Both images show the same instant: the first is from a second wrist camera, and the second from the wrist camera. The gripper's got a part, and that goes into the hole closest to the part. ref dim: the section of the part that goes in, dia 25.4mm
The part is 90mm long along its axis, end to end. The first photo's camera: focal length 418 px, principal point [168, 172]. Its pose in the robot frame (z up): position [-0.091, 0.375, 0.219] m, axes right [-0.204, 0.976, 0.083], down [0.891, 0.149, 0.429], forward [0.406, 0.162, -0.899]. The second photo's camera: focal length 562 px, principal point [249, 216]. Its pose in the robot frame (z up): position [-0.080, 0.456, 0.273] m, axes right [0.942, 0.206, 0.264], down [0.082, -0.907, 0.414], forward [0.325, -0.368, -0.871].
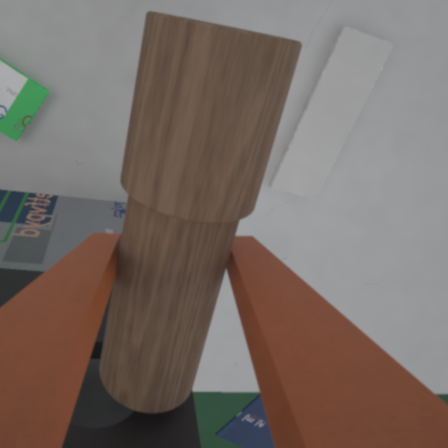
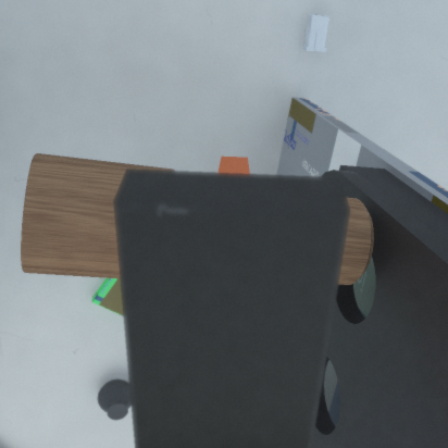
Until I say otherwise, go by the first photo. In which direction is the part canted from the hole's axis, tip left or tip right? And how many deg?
1° left
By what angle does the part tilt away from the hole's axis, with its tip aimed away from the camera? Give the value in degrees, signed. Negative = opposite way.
-3
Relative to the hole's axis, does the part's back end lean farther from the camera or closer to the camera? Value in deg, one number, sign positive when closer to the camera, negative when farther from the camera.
-3
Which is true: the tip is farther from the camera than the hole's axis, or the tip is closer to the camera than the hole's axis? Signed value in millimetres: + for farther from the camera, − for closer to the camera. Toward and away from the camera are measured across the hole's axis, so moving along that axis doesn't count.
1.9
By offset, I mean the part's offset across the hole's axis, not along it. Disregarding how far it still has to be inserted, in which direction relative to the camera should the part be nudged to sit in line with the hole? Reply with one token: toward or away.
toward
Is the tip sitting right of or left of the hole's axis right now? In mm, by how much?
12.8 mm right
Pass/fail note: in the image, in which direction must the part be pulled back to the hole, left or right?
Left
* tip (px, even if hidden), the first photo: [146, 375]
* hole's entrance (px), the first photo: [96, 380]
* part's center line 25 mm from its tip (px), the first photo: [162, 300]
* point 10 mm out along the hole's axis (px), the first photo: [100, 353]
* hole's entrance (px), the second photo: [353, 280]
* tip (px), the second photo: [356, 241]
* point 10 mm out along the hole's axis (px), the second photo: [323, 280]
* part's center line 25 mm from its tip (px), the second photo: [275, 234]
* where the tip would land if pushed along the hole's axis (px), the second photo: [363, 242]
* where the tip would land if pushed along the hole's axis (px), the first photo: [144, 381]
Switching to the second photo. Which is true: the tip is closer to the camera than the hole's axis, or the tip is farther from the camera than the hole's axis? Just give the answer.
closer
